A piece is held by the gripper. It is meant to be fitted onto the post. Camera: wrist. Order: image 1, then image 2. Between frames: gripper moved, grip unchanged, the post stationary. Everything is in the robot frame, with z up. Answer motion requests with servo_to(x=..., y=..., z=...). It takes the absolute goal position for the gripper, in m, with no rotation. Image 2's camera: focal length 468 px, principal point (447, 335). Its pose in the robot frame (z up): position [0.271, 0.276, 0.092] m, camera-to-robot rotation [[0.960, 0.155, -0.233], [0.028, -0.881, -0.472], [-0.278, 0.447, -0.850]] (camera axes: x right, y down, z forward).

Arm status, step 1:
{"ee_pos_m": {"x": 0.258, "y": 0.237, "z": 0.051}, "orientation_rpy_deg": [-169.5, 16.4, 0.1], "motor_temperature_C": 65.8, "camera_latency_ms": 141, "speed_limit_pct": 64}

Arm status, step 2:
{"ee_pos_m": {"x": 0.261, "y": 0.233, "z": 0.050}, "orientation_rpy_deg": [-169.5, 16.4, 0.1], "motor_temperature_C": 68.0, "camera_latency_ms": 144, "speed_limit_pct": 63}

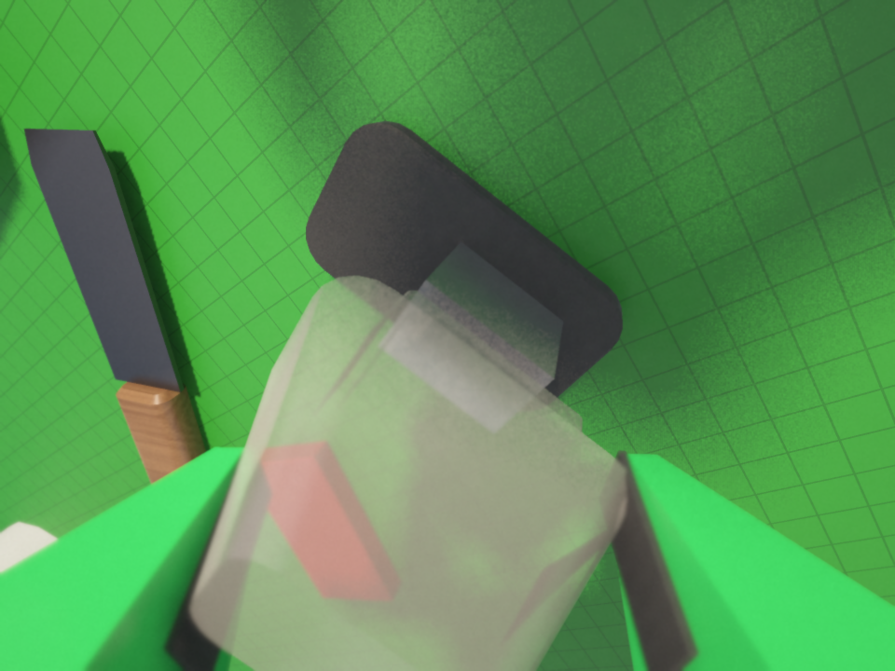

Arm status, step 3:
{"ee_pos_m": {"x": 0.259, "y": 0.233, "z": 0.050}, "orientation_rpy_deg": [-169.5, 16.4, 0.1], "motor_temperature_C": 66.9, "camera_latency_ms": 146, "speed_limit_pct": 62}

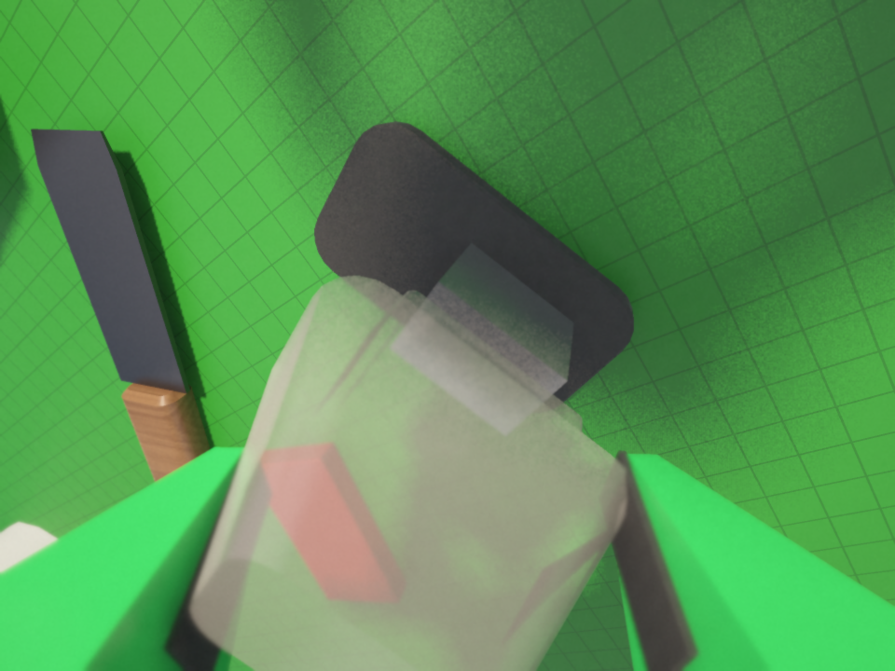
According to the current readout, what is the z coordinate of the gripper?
0.050
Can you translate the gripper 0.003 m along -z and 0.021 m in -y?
servo_to(x=0.259, y=0.212, z=0.047)
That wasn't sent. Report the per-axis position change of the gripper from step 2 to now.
{"x": -0.002, "y": 0.000, "z": 0.000}
